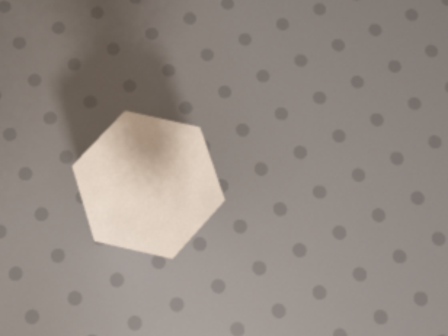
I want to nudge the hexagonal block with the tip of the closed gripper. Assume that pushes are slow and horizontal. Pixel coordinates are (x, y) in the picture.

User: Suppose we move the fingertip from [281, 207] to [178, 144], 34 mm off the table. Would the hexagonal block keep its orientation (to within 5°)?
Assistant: No.
